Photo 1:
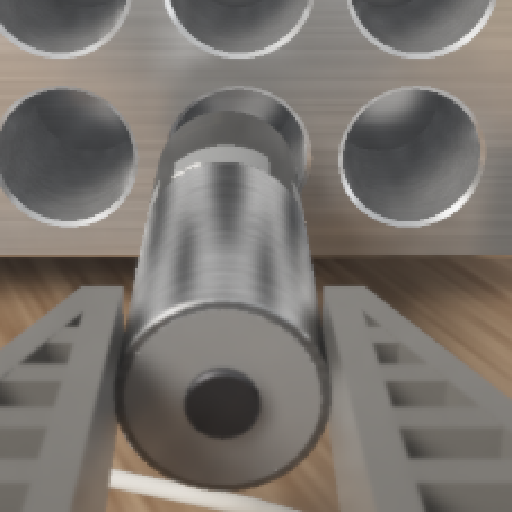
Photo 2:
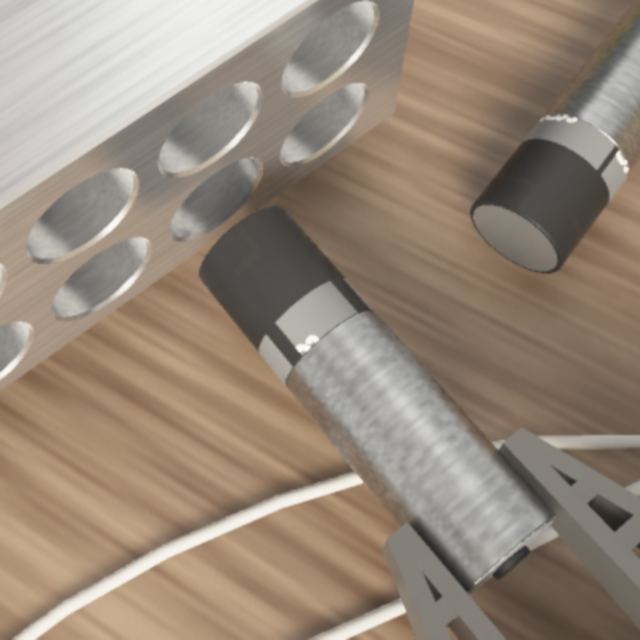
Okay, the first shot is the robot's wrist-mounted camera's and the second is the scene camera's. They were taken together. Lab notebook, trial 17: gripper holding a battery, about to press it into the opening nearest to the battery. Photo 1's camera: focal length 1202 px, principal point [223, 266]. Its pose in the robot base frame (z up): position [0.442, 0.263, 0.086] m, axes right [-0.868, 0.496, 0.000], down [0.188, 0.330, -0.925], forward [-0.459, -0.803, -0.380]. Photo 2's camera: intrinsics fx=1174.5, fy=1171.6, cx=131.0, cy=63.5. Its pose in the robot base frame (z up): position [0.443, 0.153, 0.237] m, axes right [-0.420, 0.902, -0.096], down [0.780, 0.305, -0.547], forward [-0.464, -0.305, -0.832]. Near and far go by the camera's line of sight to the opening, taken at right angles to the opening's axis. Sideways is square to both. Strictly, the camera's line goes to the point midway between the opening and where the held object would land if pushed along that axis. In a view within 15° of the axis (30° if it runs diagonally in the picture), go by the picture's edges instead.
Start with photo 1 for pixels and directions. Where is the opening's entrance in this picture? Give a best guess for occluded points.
[238, 158]
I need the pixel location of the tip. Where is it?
[226, 178]
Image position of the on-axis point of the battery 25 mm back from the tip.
[225, 236]
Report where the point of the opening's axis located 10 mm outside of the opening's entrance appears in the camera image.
[239, 177]
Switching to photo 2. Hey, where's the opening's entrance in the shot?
[217, 200]
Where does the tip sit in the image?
[241, 243]
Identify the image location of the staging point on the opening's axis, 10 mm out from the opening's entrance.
[248, 237]
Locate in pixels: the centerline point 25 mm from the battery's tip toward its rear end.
[326, 344]
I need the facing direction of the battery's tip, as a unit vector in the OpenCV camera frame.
[-0.57, -0.65, 0.50]
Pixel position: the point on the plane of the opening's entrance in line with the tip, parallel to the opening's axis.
[209, 205]
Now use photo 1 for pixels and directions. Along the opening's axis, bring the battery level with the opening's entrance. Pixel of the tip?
[226, 158]
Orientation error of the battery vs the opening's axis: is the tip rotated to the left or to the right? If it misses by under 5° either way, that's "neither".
neither
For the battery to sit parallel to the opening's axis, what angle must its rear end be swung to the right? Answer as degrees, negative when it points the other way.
0
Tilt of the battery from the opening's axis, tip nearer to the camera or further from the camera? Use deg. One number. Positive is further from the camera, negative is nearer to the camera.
0
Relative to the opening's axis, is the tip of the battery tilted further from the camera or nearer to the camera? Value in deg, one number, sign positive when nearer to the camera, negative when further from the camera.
0
